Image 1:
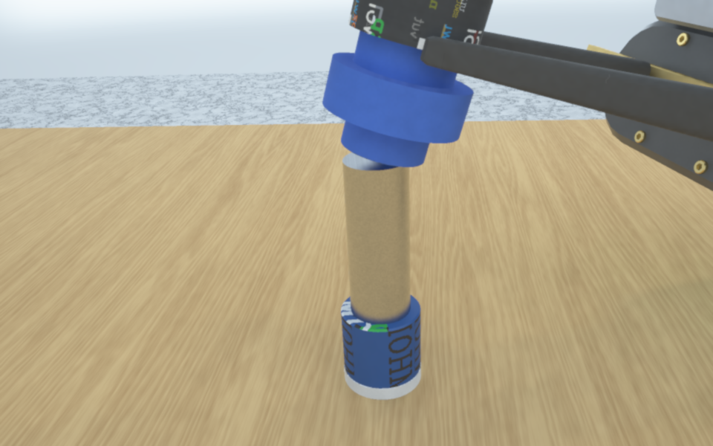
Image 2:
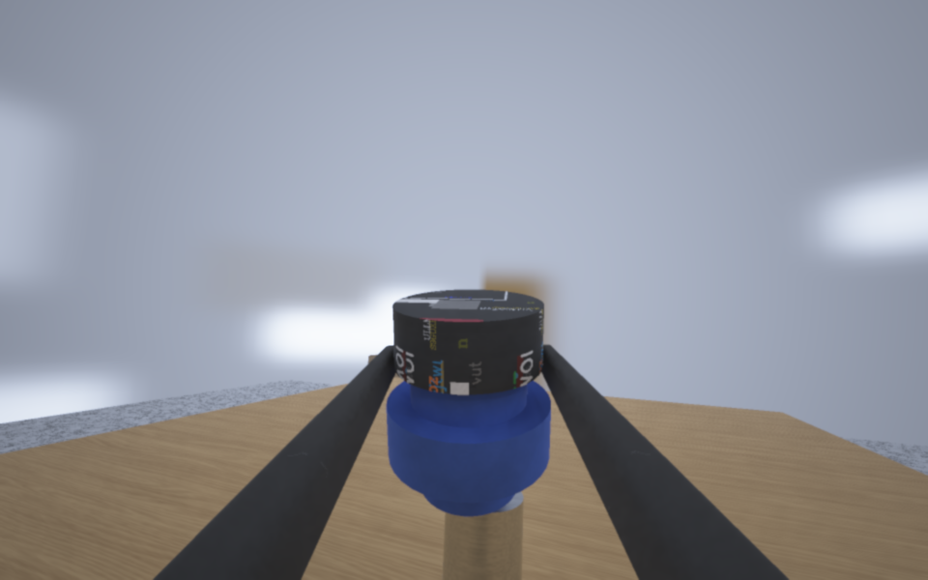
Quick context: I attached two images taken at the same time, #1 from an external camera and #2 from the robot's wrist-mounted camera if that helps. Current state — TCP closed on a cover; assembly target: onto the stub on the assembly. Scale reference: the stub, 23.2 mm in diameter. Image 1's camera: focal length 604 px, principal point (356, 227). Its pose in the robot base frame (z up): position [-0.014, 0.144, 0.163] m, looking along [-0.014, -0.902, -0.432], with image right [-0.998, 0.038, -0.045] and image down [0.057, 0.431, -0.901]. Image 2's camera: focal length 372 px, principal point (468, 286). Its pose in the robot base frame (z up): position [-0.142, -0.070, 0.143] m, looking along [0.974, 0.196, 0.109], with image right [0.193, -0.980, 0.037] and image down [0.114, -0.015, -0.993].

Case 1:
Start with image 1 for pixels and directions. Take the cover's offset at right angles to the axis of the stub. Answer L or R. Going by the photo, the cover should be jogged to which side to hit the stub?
L
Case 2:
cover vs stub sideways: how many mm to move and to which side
2 mm, left
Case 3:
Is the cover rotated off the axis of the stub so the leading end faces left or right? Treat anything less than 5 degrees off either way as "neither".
left
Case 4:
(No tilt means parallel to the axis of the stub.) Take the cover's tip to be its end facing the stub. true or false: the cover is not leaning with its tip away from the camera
true
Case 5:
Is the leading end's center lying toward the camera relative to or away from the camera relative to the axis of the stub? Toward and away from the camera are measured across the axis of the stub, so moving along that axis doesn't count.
toward
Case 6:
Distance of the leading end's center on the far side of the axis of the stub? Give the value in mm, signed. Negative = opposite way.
-4
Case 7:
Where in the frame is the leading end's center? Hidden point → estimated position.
(382, 150)
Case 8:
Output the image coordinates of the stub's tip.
(375, 158)
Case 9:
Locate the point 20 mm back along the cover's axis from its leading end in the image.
(397, 92)
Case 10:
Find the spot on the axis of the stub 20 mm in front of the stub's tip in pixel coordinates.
(374, 101)
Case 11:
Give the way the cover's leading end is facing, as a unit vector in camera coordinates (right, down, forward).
[-0.23, 0.89, 0.40]
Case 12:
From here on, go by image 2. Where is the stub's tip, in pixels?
(484, 493)
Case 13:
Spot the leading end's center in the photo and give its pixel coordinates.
(469, 479)
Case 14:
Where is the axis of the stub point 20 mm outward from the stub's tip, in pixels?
(486, 424)
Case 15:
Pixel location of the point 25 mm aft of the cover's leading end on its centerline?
(468, 401)
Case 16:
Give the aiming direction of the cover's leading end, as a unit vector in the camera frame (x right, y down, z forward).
[0.00, 0.99, 0.17]
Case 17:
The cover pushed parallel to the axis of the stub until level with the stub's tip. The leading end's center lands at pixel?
(468, 494)
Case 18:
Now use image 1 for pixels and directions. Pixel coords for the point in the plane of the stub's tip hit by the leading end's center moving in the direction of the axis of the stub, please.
(382, 162)
